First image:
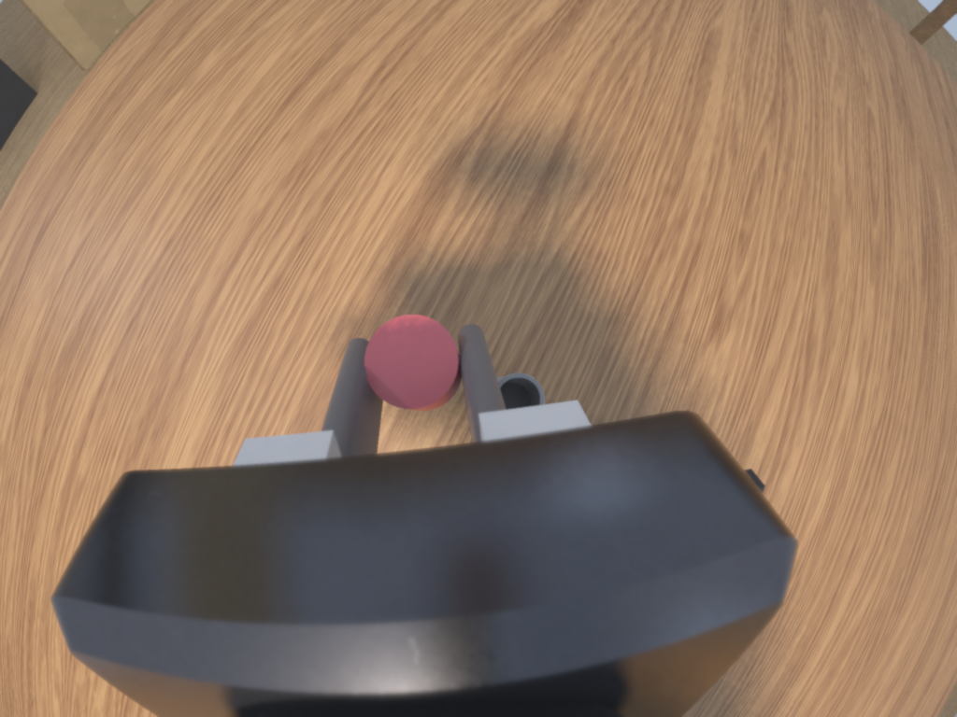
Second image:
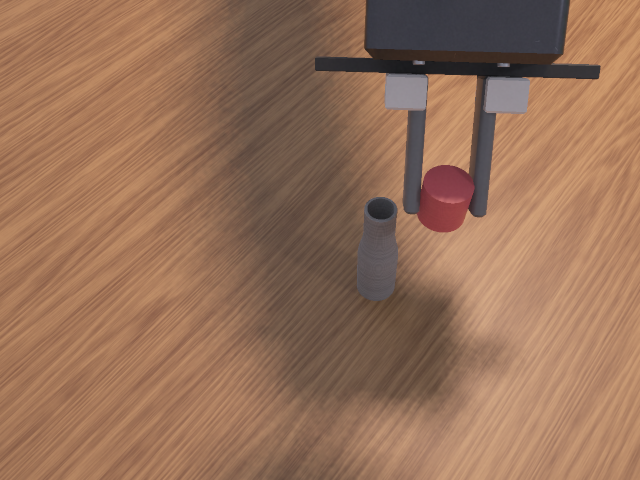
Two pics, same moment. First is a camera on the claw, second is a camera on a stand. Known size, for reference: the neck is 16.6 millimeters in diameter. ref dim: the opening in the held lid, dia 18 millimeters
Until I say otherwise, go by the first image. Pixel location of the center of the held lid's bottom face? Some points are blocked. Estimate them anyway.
(422, 370)
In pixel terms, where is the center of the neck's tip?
(518, 399)
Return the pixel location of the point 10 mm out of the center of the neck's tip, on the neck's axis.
(523, 397)
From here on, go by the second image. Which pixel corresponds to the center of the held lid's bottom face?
(440, 213)
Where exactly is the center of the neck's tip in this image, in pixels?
(380, 208)
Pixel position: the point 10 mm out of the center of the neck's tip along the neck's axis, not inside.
(381, 195)
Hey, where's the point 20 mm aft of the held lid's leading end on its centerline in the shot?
(448, 185)
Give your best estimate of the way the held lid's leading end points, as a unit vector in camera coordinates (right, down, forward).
[-0.03, 0.60, 0.80]
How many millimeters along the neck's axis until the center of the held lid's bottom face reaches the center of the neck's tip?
12 mm
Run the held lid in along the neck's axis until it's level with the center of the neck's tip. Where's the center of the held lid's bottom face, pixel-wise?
(437, 228)
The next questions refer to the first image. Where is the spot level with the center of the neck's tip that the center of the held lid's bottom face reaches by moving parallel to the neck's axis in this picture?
(425, 375)
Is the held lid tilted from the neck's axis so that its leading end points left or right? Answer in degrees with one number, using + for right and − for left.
3
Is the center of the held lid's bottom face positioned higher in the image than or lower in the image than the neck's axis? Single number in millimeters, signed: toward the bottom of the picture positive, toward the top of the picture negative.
-7
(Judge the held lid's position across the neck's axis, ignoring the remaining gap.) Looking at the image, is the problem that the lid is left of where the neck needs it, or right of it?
It's left of it.
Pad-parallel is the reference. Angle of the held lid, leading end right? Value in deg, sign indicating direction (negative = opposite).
3
